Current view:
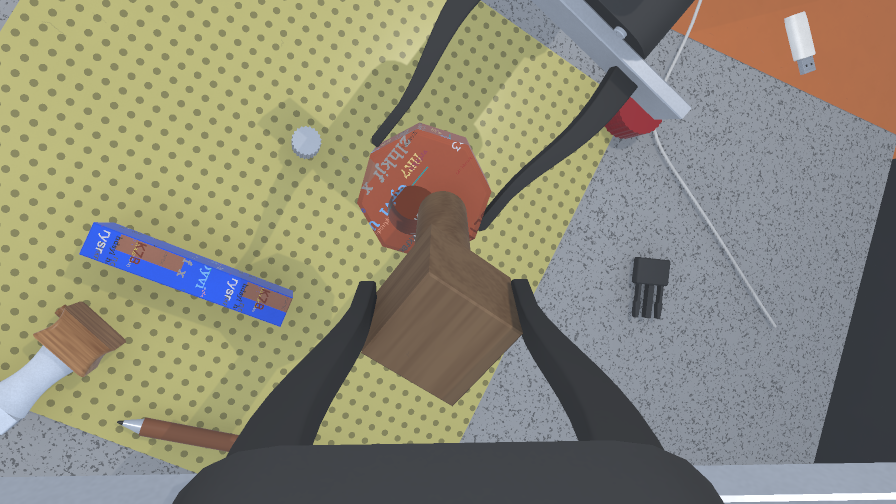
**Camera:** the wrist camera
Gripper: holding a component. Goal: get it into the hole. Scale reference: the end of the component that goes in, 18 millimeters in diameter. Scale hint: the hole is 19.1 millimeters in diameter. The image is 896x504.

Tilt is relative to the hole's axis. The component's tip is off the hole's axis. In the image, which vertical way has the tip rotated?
Up
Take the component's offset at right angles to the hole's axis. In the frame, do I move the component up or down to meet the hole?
up
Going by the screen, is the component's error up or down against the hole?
The error is down on the screen.
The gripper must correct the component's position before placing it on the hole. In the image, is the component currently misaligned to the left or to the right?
To the right
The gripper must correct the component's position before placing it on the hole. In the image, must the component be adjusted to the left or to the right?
To the left
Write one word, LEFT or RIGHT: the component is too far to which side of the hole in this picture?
RIGHT
